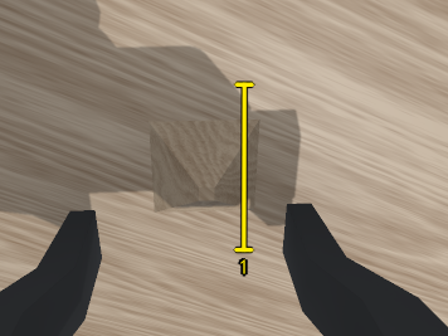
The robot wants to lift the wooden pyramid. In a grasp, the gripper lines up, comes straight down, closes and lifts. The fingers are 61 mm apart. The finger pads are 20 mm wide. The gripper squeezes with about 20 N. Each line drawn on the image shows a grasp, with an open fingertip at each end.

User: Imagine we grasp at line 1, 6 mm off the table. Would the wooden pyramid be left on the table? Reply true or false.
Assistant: true
